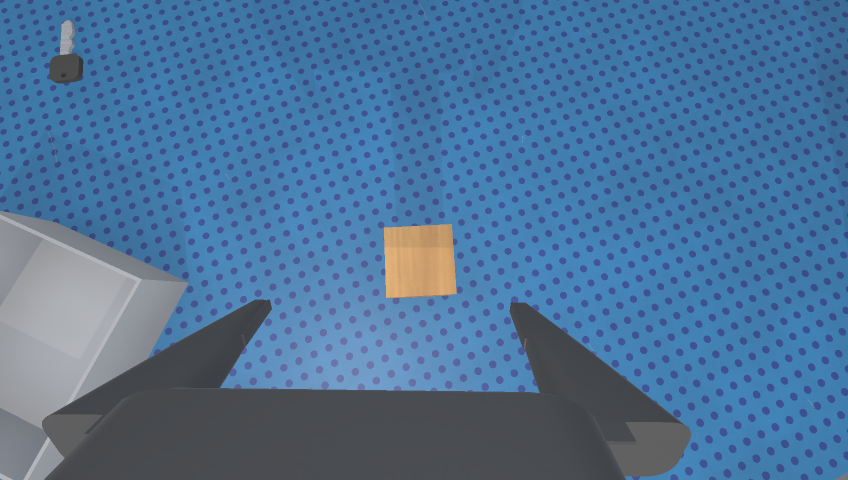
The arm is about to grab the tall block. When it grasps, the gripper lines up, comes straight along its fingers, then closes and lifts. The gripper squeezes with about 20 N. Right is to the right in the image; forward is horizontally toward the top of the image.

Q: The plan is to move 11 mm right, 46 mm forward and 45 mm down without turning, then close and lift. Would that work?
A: Yes.
